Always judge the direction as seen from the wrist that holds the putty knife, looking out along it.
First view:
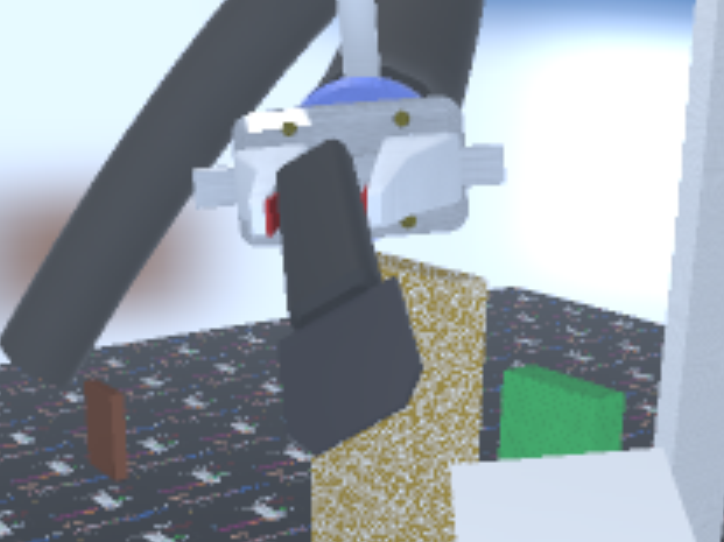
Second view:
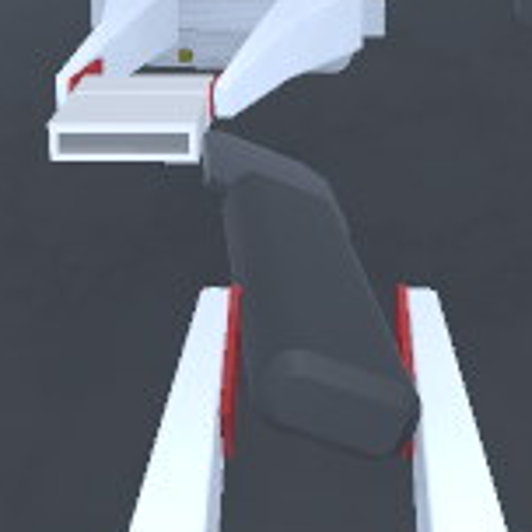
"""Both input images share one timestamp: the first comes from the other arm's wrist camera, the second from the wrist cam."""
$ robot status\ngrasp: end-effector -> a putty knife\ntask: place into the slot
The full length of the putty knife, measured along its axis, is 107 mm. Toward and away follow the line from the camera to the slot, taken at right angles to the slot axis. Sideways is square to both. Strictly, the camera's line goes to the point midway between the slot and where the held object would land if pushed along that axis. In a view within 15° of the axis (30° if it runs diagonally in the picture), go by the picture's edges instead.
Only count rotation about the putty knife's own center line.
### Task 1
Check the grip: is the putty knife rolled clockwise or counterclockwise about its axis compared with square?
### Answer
clockwise
